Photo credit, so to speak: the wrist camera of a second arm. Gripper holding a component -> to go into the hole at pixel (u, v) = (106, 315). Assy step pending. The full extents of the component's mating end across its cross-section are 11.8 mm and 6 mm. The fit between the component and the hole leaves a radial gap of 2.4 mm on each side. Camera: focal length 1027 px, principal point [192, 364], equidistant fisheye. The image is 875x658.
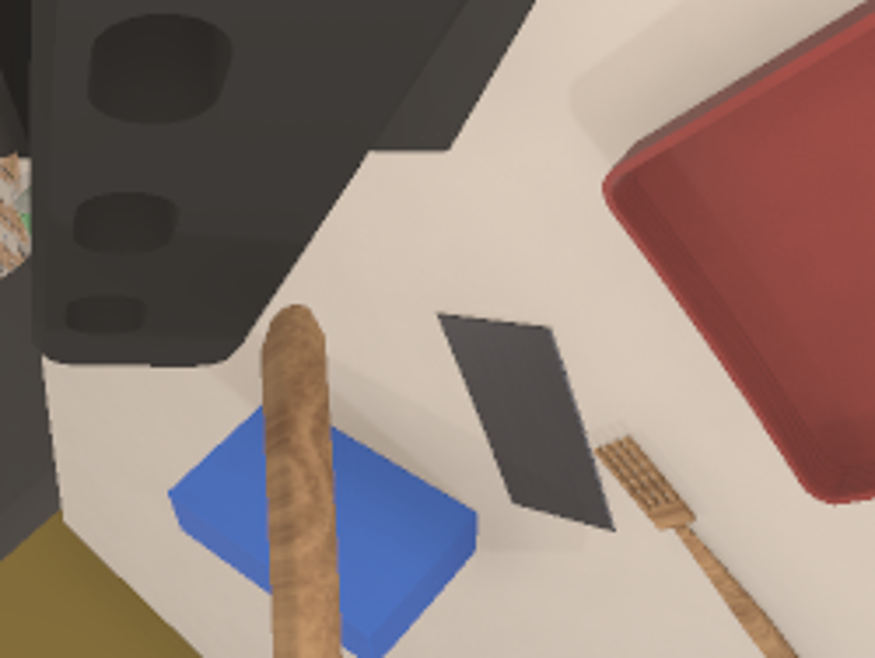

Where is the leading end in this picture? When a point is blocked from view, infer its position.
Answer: [290, 314]
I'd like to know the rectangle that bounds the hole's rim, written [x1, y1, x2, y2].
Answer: [64, 295, 148, 334]
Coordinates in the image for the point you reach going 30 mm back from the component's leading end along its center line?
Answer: [302, 554]
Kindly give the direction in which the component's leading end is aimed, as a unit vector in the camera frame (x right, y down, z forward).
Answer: [-0.03, -0.96, 0.27]
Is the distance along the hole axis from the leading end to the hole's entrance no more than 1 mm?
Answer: No
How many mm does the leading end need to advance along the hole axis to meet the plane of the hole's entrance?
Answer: 2.9 mm
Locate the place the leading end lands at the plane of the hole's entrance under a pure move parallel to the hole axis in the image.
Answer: [289, 292]
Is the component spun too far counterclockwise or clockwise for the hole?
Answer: Clockwise
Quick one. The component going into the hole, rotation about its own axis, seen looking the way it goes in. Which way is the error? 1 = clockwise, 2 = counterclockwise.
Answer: 1
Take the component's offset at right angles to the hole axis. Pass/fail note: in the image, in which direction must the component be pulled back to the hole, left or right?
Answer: Left
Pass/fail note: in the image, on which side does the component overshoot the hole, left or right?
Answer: Right
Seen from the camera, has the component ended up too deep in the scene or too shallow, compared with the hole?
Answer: Too shallow
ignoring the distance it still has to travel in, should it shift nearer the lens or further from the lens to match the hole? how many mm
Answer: further from the lens, 7.3 mm
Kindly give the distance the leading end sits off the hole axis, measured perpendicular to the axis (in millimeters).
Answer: 24.9 mm
